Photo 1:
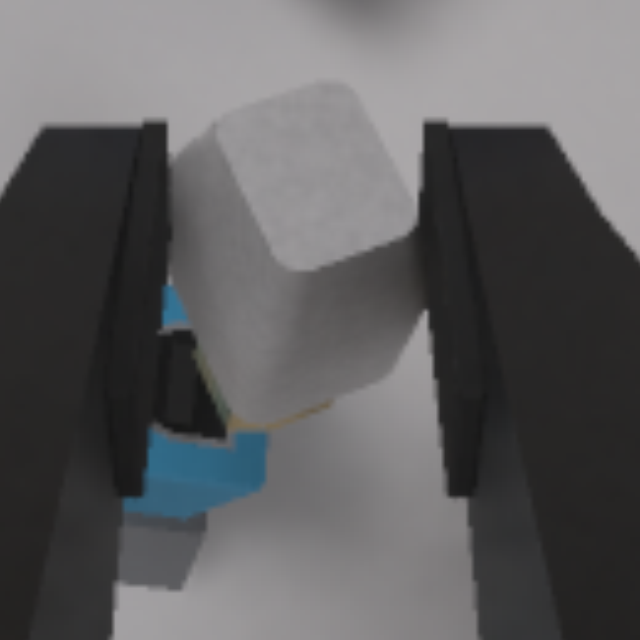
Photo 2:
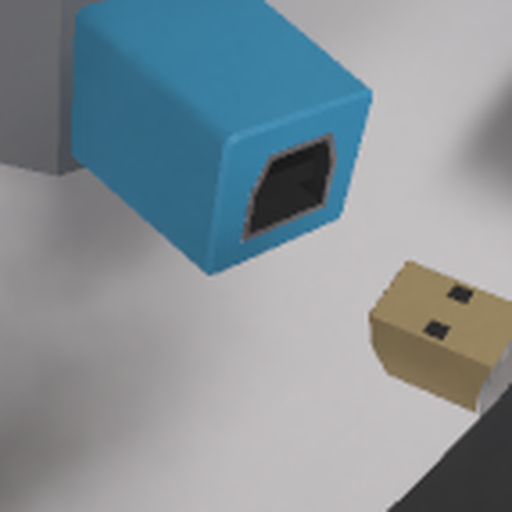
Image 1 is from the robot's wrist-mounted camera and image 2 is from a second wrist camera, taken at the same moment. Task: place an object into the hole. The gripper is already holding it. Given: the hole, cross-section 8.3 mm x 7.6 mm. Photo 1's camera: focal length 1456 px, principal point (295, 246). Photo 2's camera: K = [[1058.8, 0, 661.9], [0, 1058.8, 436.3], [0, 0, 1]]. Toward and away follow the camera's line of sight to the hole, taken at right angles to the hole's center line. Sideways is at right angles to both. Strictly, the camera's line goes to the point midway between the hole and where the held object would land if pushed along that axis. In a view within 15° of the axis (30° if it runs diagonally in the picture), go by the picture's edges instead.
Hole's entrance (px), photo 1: (185, 381)
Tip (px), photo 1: (258, 375)
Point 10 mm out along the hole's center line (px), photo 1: (232, 352)
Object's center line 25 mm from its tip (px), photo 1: (306, 208)
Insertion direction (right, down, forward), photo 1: [-0.41, 0.29, 0.87]
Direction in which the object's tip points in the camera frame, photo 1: [-0.12, 0.44, 0.89]
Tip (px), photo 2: (398, 311)
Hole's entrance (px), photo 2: (292, 184)
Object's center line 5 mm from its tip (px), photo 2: (451, 333)
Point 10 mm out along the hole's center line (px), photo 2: (379, 259)
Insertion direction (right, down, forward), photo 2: [-0.76, -0.64, 0.11]
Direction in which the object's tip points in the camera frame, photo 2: [-0.90, -0.38, 0.23]
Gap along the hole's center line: 0.0149 m
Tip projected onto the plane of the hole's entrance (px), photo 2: (266, 197)
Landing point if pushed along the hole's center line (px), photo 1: (184, 416)
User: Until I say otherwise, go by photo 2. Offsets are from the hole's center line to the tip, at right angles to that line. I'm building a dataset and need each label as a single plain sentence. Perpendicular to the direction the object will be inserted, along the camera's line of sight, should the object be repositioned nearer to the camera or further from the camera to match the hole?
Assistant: It should be repositioned further from the camera.
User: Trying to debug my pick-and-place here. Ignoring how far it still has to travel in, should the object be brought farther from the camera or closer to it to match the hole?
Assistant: Farther
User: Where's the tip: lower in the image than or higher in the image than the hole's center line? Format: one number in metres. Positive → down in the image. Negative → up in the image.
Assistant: 0.0022
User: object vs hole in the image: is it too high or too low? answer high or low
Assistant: low
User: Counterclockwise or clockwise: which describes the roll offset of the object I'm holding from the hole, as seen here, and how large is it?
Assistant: Counterclockwise, 26.4°.
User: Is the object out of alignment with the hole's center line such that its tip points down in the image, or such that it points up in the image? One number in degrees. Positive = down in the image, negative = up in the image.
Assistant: 16.4
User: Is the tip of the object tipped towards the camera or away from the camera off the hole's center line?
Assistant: Away
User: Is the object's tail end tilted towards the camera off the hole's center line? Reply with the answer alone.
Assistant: Yes
